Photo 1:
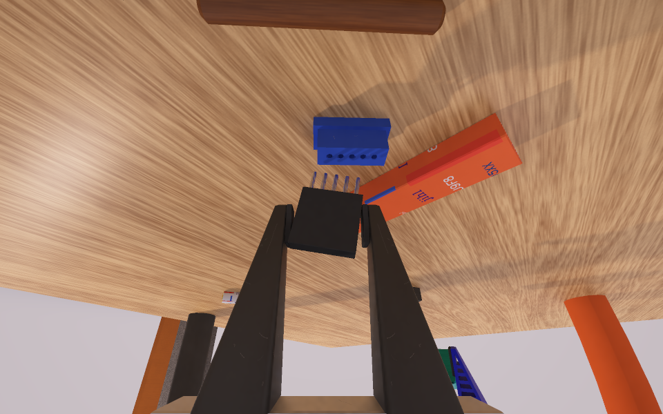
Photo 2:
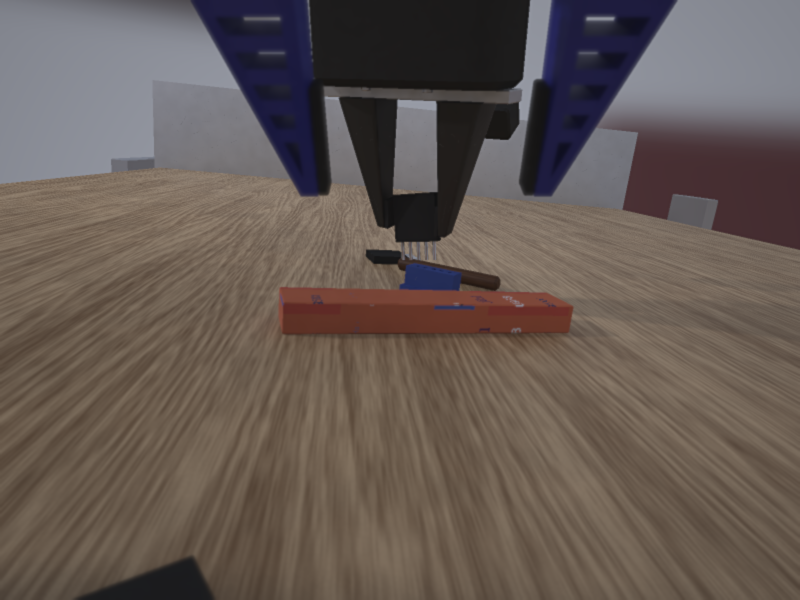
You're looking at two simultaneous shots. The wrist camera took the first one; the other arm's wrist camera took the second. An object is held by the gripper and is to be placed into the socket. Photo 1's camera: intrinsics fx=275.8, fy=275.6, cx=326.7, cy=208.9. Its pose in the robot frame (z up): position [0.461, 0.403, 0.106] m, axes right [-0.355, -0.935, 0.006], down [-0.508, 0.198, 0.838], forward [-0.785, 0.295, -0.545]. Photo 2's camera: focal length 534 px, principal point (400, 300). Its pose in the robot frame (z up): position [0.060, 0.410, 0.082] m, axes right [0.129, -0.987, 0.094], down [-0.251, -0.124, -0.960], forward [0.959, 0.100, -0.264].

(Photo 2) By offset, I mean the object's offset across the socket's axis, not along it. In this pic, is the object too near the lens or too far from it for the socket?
Too near
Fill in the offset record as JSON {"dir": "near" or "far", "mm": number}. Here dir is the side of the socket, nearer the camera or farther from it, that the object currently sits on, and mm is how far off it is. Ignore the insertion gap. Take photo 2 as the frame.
{"dir": "near", "mm": 3.5}
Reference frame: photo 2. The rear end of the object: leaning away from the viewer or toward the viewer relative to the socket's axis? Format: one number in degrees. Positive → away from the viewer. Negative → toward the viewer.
4
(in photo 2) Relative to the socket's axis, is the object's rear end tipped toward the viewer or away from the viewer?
Away
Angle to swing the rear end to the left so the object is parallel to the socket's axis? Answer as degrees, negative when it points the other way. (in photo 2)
-9
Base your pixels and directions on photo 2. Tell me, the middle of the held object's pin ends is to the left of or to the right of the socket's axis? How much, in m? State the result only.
Left, 0.0092 m
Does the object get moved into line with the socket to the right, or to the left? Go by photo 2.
right
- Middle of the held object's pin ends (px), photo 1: (336, 175)
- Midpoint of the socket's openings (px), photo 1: (352, 156)
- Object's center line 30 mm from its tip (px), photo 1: (325, 232)
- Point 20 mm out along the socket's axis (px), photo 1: (354, 192)
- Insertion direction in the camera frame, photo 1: [-0.01, -0.84, 0.54]
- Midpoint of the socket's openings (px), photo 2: (433, 269)
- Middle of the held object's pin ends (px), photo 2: (418, 259)
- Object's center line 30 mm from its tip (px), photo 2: (416, 207)
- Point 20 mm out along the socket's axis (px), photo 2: (437, 235)
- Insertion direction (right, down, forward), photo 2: [-0.09, 0.96, 0.26]
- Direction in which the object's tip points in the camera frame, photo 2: [0.06, 0.98, 0.18]
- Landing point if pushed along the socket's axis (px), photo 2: (418, 268)
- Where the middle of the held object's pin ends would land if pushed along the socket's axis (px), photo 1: (336, 167)
